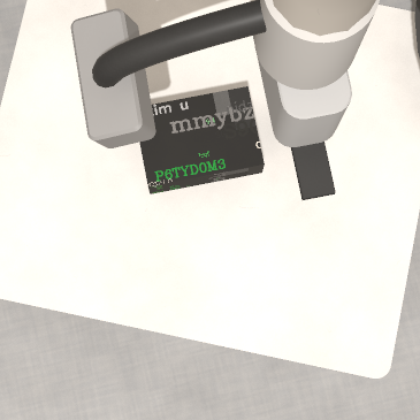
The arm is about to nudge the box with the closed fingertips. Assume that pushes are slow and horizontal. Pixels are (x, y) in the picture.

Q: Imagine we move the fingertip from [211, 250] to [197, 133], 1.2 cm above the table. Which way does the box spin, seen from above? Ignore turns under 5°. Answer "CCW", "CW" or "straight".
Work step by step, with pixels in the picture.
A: In the picture, it goes mostly up.
The center of mass is at [198, 140].
The push's line passes through the center of mass.
Pushing up, through the center of mass, slides it with almost no turn.
Answer: straight
